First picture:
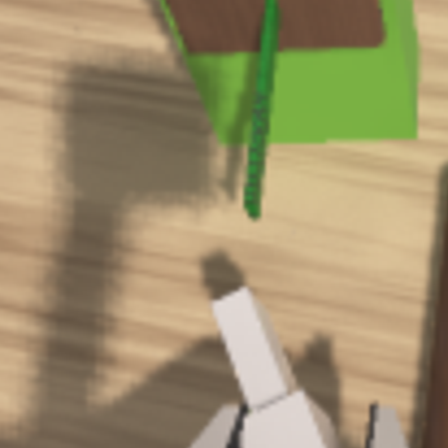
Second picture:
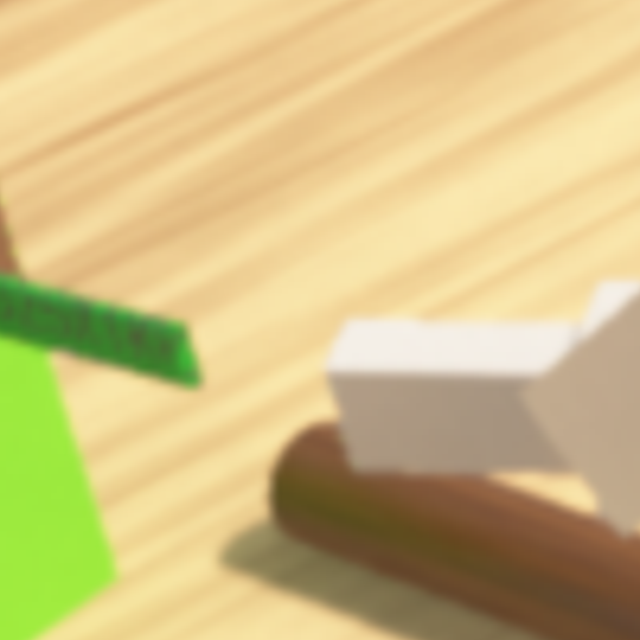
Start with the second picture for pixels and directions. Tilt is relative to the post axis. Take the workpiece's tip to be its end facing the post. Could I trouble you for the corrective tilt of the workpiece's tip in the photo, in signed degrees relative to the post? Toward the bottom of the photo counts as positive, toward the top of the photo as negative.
-13°

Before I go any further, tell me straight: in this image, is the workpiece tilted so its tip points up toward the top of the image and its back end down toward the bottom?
No

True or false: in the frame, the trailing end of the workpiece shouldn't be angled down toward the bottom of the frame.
False

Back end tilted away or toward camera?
away

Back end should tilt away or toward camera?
toward

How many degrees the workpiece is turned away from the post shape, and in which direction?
7° counterclockwise
